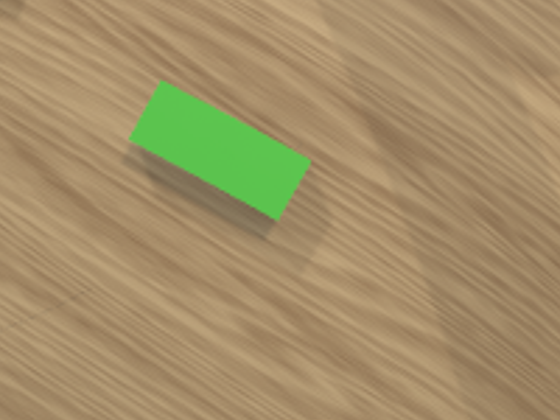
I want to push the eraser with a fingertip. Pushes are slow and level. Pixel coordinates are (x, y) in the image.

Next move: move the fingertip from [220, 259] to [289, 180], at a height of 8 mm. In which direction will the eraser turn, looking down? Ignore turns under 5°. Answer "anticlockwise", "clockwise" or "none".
anticlockwise
